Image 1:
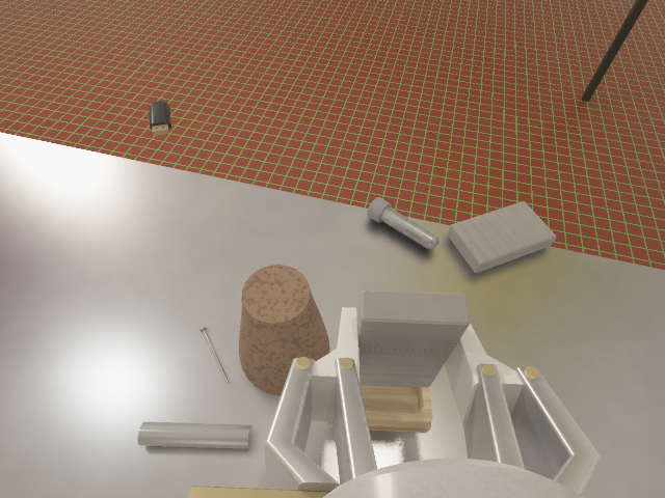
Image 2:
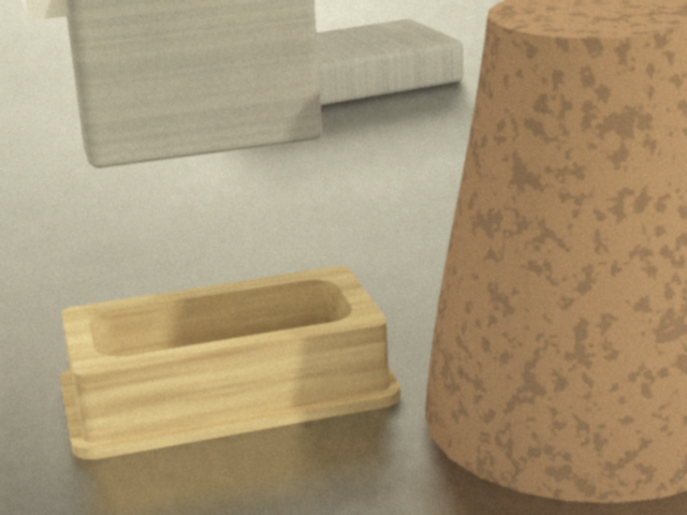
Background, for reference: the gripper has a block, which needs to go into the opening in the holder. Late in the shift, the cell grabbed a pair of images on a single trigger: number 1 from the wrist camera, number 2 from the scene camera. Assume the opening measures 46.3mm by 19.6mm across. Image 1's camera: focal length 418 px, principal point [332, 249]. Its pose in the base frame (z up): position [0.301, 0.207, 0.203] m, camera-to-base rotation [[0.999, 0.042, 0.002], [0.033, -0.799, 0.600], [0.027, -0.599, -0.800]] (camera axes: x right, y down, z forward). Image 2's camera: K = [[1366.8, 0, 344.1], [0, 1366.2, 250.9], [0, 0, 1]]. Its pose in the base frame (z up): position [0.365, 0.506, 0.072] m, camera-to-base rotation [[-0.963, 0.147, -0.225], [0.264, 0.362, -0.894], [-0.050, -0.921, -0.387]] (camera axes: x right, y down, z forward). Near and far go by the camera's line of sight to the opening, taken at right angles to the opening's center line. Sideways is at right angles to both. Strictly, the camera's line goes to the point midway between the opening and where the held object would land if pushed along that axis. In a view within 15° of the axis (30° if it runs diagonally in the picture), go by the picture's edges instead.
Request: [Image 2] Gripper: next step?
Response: It's lined up and straight, so guide it straight in.
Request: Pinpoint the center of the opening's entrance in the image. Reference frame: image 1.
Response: [381, 393]
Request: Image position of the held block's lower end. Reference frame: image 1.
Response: [389, 373]
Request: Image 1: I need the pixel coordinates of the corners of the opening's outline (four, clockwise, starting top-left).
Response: [340, 374], [421, 378], [424, 413], [340, 409]
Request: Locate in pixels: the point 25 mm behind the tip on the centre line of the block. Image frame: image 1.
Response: [397, 353]
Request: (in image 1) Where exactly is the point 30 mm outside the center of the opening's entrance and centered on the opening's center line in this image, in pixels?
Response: [388, 374]
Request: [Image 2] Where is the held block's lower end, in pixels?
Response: [203, 143]
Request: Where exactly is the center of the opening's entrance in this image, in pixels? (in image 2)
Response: [220, 316]
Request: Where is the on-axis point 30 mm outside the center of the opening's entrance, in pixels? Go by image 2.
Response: [206, 158]
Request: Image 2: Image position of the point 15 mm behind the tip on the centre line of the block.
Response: [195, 58]
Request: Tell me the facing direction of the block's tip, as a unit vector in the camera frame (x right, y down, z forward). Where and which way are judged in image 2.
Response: [0.05, 0.92, 0.39]
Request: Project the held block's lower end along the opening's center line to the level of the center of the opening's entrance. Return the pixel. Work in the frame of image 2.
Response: [219, 315]
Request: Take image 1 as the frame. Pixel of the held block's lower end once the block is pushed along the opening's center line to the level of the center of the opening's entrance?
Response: [382, 394]
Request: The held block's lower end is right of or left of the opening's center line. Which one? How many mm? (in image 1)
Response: 0.3 mm right
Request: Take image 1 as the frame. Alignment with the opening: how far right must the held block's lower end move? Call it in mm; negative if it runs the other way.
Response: -0.3
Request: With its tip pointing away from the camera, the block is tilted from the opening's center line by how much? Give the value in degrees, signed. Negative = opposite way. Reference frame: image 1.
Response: 0
